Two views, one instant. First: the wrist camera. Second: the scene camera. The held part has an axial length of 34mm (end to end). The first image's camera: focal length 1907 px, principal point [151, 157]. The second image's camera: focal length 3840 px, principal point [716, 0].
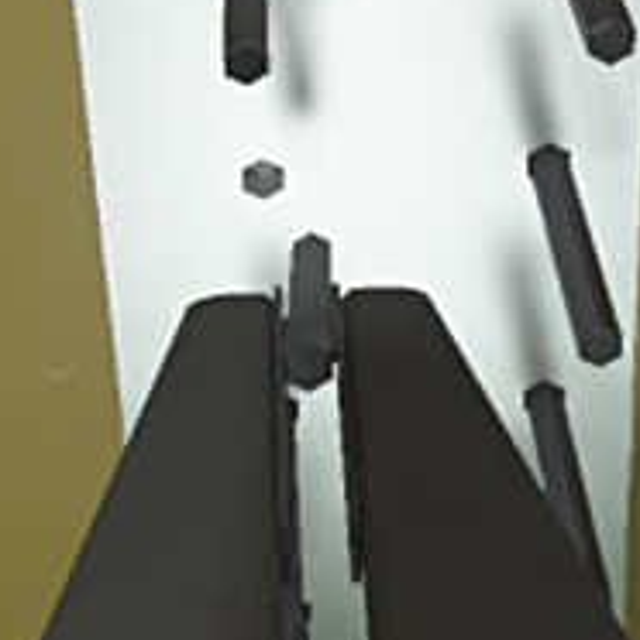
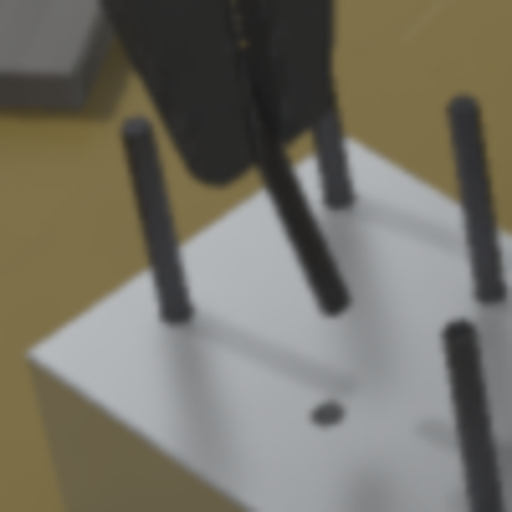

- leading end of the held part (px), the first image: [312, 252]
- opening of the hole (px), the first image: [262, 179]
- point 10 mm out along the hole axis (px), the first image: [264, 236]
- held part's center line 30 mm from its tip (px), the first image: [308, 350]
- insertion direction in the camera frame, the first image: [0.04, -0.49, 0.87]
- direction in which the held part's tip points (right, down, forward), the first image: [0.09, -0.19, 0.98]
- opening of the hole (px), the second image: [327, 413]
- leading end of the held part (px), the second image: [337, 309]
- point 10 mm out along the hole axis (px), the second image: [315, 350]
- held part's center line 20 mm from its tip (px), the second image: [272, 162]
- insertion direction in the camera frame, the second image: [0.07, 0.78, 0.62]
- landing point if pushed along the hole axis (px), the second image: [352, 393]
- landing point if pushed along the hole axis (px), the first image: [307, 175]

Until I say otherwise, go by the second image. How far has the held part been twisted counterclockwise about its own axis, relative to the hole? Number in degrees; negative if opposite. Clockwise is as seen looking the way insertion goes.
0

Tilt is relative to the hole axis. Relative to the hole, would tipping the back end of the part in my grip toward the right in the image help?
Yes

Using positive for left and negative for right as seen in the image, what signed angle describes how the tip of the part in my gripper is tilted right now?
-12°

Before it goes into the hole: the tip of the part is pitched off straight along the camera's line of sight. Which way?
Toward the lens

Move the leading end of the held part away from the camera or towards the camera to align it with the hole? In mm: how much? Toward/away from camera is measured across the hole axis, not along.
towards, 3 mm

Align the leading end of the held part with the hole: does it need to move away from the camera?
no

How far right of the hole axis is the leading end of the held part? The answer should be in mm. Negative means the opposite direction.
3

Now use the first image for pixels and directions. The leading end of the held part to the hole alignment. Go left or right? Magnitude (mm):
left, 4 mm

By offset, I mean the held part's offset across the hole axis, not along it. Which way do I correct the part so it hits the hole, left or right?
left
